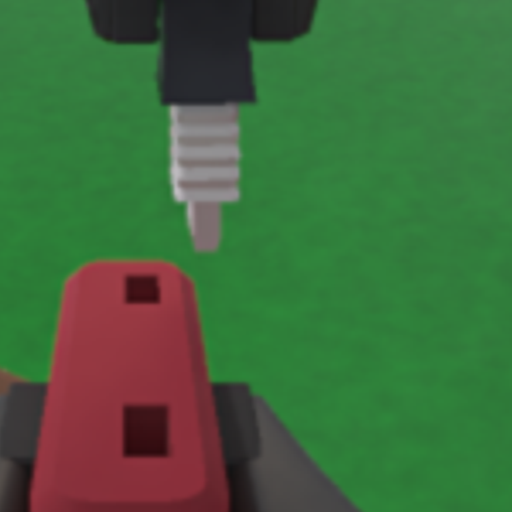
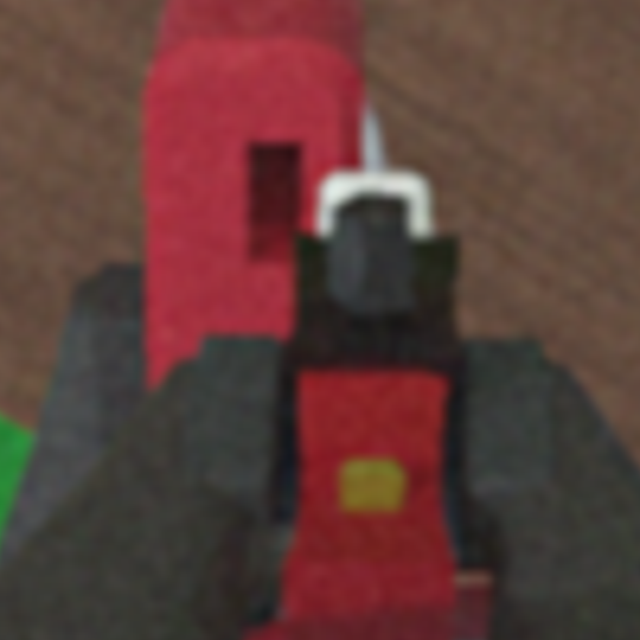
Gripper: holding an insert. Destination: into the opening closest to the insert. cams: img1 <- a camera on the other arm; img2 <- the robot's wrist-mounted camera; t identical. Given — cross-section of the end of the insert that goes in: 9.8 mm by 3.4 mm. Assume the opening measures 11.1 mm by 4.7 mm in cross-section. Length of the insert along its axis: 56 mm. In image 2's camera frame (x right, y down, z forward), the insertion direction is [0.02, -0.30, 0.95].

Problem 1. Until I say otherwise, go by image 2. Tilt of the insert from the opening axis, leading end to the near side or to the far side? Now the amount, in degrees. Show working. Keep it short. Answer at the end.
If it were straight, the insert would be seen about 26° from end-on
It's seen about 26° from end-on
Its rear end leans 26 - 26 = 0°
Answer: 0 degrees

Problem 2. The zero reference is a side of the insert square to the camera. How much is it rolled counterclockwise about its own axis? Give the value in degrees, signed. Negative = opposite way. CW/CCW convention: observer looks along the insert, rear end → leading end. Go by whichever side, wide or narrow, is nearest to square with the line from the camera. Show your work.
Across its leading end, its midline runs from (357, 232) to (391, 233)
Square to the camera, that would run from (357, 233) to (391, 233)
So it's rolled about 0°
Answer: 0

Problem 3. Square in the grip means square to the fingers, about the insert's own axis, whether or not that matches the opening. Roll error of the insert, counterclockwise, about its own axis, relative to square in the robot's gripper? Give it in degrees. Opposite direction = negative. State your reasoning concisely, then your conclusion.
Across its leading end, its midline runs from (357, 232) to (391, 233)
Square in the fingers, that would run from (357, 233) to (391, 233)
So it's rolled about 0°
Answer: 0

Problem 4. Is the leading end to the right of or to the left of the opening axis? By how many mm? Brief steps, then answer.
Leading end at (374, 233), opening at (273, 204)
Gap along the axis ≈ 6.4 mm
Pushed straight in, it lands at (373, 199)
Its miss has a component of 99.4 px right
Scale that way ≈ 12.28 px/mm
Offset = 99.4 / 12.28 = 8.1 mm
Answer: right, 8.1 mm
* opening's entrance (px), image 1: (142, 288)
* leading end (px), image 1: (203, 241)
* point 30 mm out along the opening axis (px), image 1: (142, 64)
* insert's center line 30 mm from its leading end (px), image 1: (202, 13)
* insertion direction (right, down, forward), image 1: [0.00, 0.97, 0.25]
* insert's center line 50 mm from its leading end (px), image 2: (367, 621)
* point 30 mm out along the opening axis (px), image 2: (260, 388)
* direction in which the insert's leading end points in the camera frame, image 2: [0.04, -0.31, 0.95]
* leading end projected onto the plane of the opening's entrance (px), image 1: (202, 287)
